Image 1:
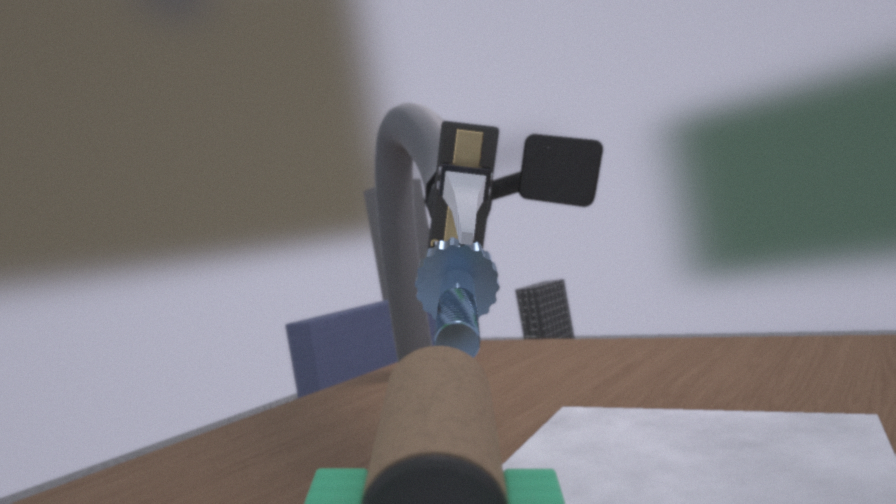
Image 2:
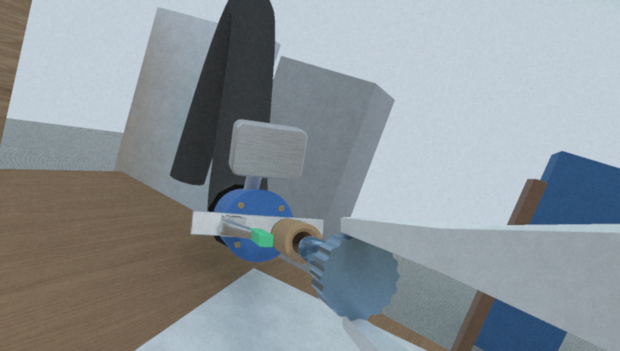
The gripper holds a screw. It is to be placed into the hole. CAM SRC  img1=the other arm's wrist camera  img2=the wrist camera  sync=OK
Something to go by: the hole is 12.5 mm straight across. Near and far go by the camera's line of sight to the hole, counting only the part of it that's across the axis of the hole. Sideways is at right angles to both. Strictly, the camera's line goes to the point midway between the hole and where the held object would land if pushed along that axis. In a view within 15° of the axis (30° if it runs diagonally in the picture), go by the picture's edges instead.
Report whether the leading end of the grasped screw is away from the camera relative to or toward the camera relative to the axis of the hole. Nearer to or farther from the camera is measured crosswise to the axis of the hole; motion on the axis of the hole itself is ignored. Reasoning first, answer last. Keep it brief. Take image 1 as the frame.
Image 1: tip at (457, 343), hole at (438, 392)
Image 2: tip at (309, 248), hole at (304, 243)
Let g be the gap along the axis, d the offset away from image 1's camera, and s the offset to the right in image 1
s ≈ 4.3 mm
In image 1 it looks 11.8 mm out along the axis: 0.51 g - 0.86 d + 0.03 s = 11.8
In image 2 it looks 0.8 mm across the axis (down is positive): 0.94 d + 0.35 s = 0.8
Solving: g = 21.6 mm, d = -0.7 mm
Answer: Toward

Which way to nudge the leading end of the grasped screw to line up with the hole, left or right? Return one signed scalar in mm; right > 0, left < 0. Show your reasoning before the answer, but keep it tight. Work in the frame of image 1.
Tip at (457, 343), hole at (438, 392)
Gap along the axis ≈ 21.5 mm
Pushed straight in, it lands at (459, 389)
Its miss has a component of 20.4 px right
Scale that way ≈ 4.8 px/mm
Offset = 20.4 / 4.8 = 4.2 mm
Answer: -4.2

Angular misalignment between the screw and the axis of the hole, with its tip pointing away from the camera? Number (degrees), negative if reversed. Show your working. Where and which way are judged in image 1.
Tip at (457, 343)
50 mm back along its center line: (457, 282)
If it were straight, that would be at (454, 279)
The difference has a component of 2.7 px away from the camera
At about 2.74 px/mm, that's 2.7 / 2.74 = 1.0 mm
Its rear end leans asin(1.0 / 50) = 1° that way, so its tip points toward the camera
Answer: -1

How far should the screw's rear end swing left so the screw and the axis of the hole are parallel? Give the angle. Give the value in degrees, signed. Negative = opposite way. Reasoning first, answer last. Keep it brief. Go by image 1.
Tip at (457, 343)
50 mm back along its center line: (457, 282)
If it were straight, that would be at (454, 279)
The difference has a component of 2.6 px right
At about 2.89 px/mm, that's 2.6 / 2.89 = 0.9 mm
Its rear end leans asin(0.9 / 50) = 1° that way, so its tip points left
Answer: 1
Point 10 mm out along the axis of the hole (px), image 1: (439, 368)
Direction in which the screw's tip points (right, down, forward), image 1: [-0.02, 0.25, -0.97]
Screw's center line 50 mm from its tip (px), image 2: (351, 272)
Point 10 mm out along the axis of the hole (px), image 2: (310, 246)
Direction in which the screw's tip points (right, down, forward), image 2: [-0.29, 0.00, 0.96]
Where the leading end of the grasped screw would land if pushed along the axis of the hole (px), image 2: (296, 241)

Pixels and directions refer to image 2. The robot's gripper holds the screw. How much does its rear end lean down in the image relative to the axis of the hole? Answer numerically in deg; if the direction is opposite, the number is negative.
1

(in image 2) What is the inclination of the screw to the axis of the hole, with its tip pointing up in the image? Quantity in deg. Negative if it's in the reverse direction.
1
